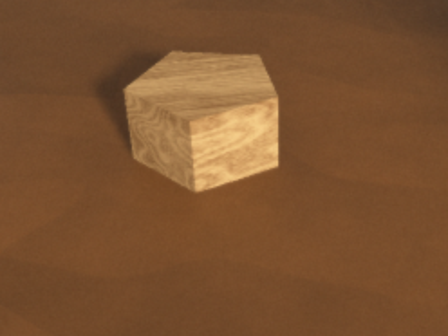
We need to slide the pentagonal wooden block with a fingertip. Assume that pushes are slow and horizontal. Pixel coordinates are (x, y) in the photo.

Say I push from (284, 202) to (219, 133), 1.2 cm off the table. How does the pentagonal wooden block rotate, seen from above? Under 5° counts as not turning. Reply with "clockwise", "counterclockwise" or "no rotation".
no rotation
